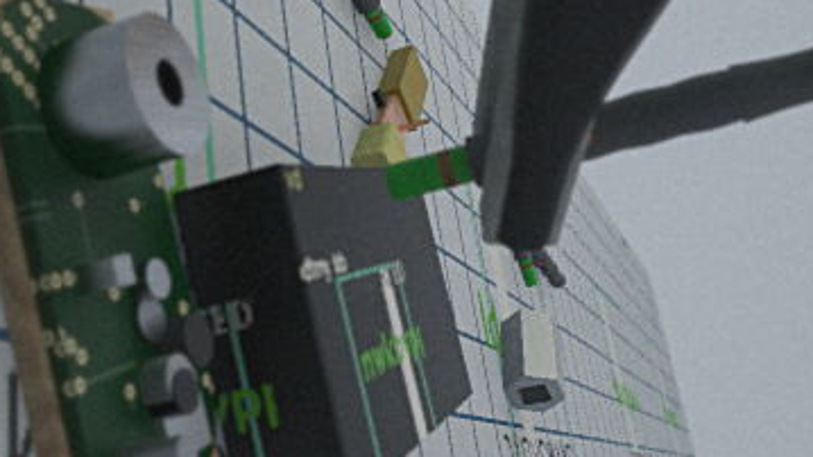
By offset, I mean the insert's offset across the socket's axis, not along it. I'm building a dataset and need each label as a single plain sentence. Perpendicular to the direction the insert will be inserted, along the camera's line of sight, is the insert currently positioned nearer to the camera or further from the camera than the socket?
It is positioned further from the camera.
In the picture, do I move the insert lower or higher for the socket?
Move it higher in the picture.
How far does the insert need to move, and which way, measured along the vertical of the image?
21.7 mm toward the top
